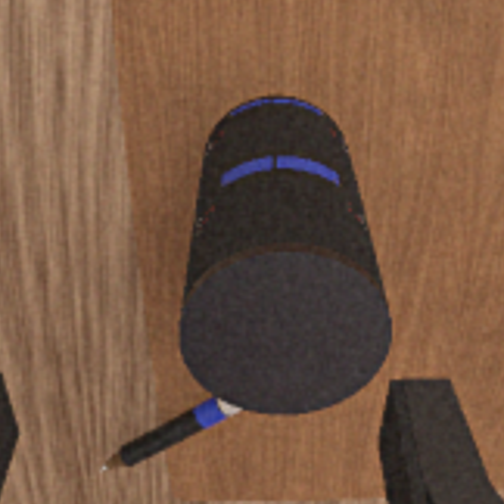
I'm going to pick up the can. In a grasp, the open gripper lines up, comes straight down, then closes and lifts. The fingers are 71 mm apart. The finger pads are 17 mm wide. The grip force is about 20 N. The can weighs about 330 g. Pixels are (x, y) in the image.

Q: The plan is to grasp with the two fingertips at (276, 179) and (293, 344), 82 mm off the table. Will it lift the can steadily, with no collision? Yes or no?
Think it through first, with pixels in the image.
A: Way in: clear.
The fingers overlap it by 40 mm from their tips.
Width at the pads: 65 mm
Once gripped, the pads press on it head-on.
Weight: about 330 g
Center of mass: (280, 235), 1 mm horizontally from the middle of where it's gripped
The pads can hold that.
Answer: Yes
